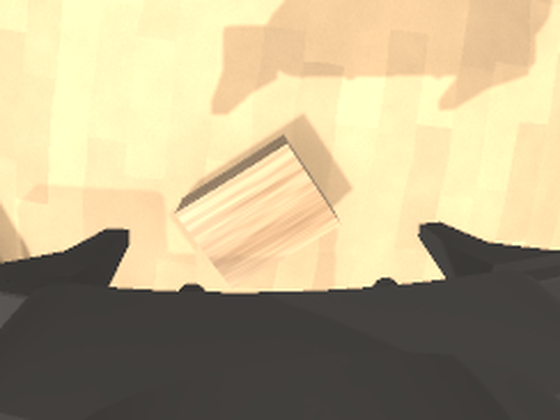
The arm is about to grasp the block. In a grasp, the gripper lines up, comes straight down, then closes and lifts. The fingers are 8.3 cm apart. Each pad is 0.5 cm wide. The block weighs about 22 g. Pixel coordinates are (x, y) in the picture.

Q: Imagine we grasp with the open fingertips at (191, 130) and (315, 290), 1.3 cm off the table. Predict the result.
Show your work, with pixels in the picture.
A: Way in: clear.
The fingers overlap it by 0.6 cm from their tips.
Width at the pads: 3.7 cm
Once gripped, the pads press on it head-on.
Weight: about 22 g
Center of mass: (258, 211), 0.1 cm horizontally from the middle of where it's gripped
The pads can hold that.
Answer: It's held firmly, and lifts cleanly.
